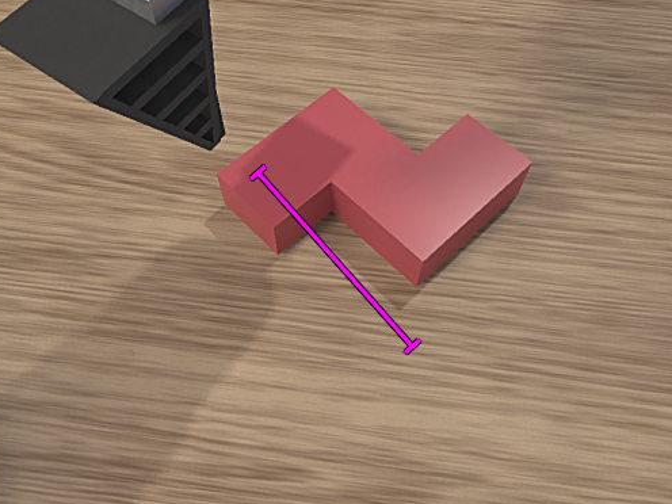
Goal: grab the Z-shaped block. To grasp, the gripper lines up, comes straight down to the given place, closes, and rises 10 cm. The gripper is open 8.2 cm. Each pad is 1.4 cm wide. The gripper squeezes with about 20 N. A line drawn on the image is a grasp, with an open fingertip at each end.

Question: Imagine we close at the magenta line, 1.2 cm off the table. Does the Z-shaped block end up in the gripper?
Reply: No
